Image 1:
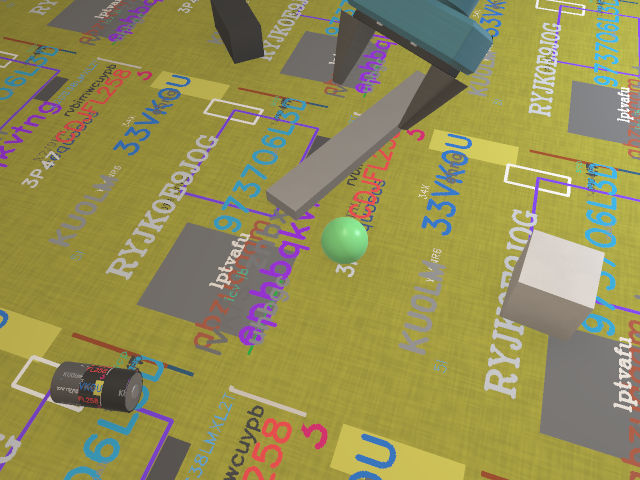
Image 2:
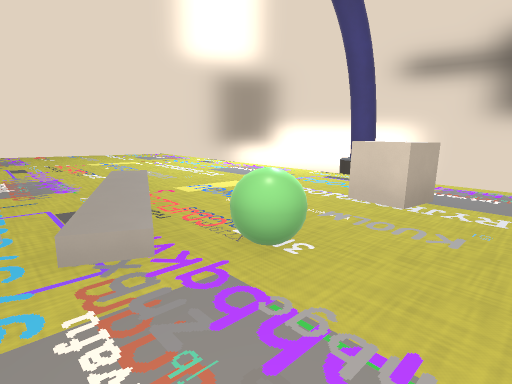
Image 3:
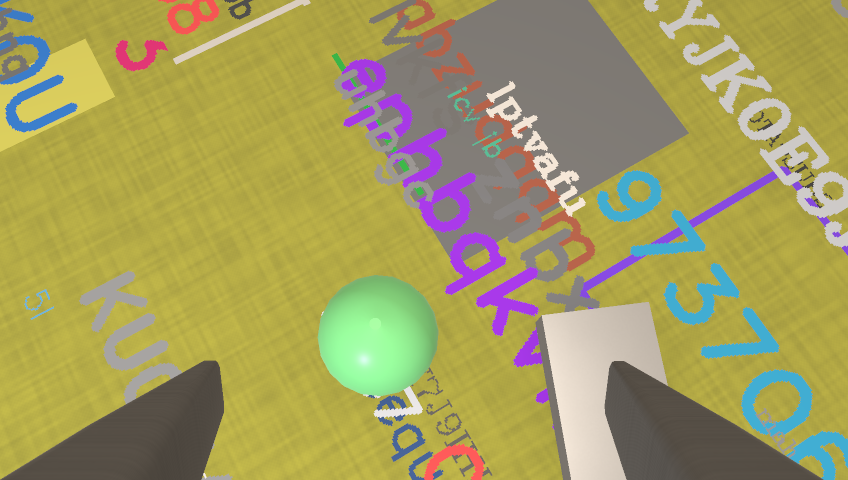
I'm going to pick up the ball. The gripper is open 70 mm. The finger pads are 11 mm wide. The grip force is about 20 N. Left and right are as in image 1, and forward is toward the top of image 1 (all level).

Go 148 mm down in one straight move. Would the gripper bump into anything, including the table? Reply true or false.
false
